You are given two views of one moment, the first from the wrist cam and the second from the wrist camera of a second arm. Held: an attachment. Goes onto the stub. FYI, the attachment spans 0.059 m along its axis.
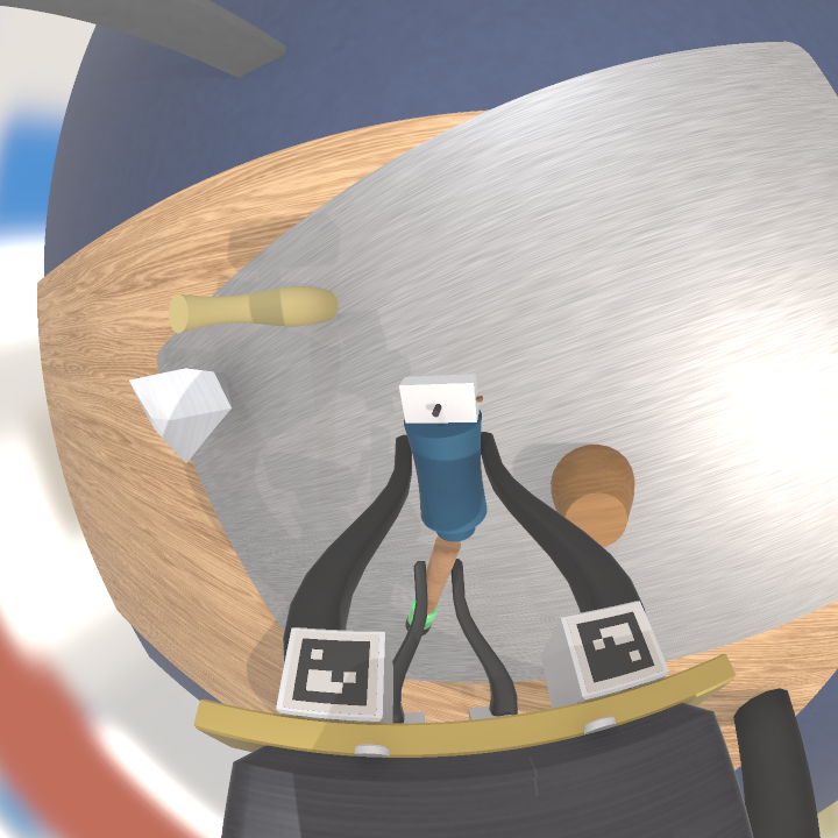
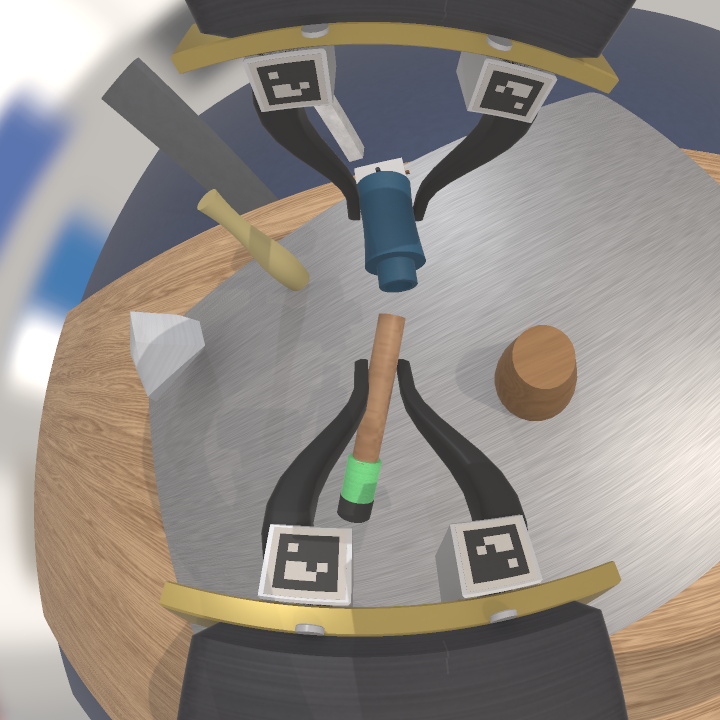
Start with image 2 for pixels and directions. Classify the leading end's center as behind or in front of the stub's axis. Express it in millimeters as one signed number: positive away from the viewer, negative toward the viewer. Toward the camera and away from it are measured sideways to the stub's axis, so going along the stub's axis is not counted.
-1.2

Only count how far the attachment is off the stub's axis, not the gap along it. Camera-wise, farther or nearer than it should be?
Nearer

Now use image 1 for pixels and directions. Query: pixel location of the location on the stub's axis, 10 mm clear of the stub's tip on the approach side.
(453, 528)

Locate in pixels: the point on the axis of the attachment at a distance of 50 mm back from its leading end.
(441, 407)

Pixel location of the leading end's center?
(455, 528)

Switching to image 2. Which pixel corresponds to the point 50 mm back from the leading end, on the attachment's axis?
(382, 182)

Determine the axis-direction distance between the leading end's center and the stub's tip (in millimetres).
11.6 mm

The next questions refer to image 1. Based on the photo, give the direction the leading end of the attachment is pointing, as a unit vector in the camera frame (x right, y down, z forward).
[0.14, 0.88, 0.46]

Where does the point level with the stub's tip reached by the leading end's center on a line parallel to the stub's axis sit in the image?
(449, 546)

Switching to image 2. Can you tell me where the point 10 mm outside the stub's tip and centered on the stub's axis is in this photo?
(396, 290)

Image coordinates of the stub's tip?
(392, 316)

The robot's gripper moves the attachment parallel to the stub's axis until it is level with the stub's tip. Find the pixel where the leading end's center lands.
(393, 316)

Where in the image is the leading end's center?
(398, 286)

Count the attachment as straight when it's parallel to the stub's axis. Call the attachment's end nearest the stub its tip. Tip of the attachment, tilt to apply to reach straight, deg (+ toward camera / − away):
-7°

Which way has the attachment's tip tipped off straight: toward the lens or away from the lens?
Toward the lens, by 7°.

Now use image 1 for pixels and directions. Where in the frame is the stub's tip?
(448, 543)

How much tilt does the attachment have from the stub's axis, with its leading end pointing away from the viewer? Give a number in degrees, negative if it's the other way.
-2

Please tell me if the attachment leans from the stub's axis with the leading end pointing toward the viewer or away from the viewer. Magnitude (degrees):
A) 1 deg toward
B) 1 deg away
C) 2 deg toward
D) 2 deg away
C

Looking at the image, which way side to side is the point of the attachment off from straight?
Right

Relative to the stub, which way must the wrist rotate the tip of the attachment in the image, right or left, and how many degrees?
Left, 18 degrees
